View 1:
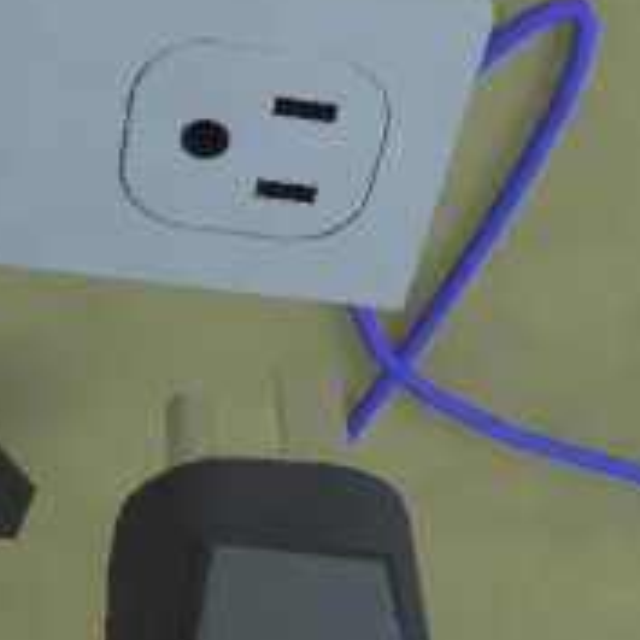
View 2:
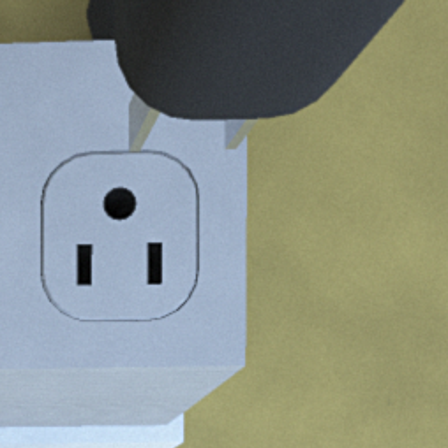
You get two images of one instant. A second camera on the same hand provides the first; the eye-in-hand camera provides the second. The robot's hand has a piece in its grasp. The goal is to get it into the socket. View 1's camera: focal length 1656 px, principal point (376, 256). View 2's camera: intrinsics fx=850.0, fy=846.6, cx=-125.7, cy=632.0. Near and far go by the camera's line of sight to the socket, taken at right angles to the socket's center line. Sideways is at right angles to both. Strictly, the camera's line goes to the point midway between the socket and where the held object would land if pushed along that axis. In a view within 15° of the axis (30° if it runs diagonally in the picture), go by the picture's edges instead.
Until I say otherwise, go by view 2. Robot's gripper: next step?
Swing the piece's back end 2 degrees away from the camera, pivoting on its tip. Shift the piece 2 mm right. Then slide it straight in.
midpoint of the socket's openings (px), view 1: (253, 146)
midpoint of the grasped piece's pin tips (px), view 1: (245, 408)
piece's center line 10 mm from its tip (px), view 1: (251, 484)
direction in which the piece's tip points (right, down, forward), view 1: [-0.11, -0.67, 0.73]
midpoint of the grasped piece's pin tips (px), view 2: (182, 88)
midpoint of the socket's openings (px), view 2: (119, 236)
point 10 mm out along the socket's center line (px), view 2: (133, 209)
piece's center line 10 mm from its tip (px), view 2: (208, 41)
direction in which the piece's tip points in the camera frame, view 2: [0.05, -0.07, 1.00]
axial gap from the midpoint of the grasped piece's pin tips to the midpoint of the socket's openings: 42 mm
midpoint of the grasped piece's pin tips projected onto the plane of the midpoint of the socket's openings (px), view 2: (110, 230)
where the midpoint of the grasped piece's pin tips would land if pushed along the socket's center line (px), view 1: (242, 155)

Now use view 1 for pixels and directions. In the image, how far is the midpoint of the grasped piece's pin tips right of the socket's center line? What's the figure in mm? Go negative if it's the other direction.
-1

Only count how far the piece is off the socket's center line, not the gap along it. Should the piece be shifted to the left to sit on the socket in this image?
No
